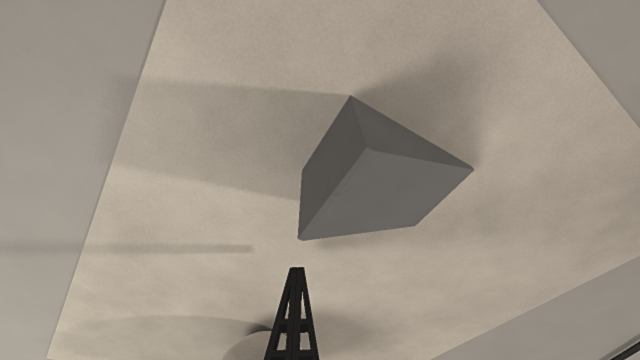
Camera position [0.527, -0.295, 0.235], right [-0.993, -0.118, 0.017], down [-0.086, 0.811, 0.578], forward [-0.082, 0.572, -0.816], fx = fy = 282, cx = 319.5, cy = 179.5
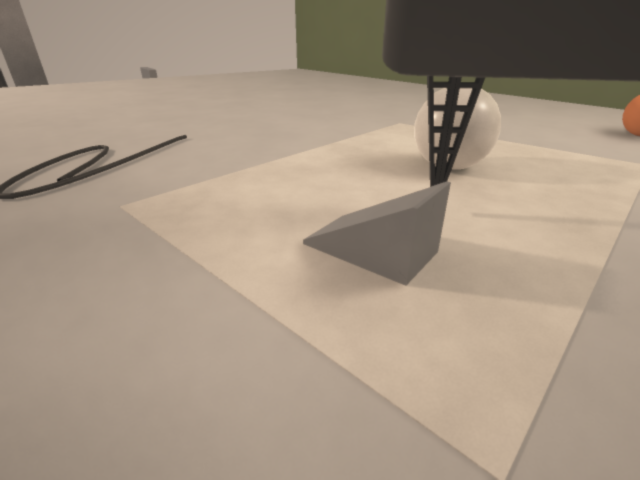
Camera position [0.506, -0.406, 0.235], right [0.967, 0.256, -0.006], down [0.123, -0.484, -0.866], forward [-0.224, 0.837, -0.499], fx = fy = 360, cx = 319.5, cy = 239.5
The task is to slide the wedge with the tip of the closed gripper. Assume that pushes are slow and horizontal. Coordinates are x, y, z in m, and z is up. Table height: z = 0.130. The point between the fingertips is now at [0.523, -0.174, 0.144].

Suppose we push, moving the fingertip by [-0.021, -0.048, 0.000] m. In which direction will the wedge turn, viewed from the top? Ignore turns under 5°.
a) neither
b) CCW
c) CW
a

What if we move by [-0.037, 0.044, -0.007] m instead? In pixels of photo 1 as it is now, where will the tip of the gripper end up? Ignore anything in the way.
[352, 308]

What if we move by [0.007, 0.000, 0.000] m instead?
[282, 270]

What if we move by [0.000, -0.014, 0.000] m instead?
[299, 252]
